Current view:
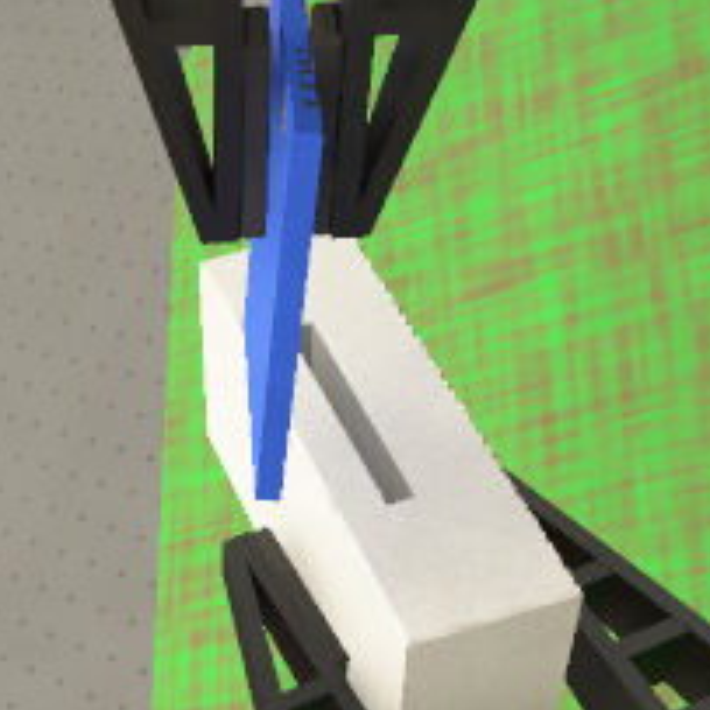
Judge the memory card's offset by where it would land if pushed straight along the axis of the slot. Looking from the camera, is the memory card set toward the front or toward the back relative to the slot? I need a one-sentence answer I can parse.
It is set toward the front.
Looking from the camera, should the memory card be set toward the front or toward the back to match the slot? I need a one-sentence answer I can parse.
It should be set toward the back.
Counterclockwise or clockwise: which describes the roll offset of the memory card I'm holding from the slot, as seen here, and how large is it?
Clockwise, 18°.
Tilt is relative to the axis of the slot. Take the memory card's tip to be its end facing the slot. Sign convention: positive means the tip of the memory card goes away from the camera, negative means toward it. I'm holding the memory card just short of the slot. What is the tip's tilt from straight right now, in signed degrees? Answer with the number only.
-6
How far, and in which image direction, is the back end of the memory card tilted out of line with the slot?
5° to the right
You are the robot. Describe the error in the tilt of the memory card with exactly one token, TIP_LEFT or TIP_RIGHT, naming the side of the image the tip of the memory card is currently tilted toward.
TIP_LEFT
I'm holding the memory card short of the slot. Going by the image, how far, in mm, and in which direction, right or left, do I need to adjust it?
8 mm, right
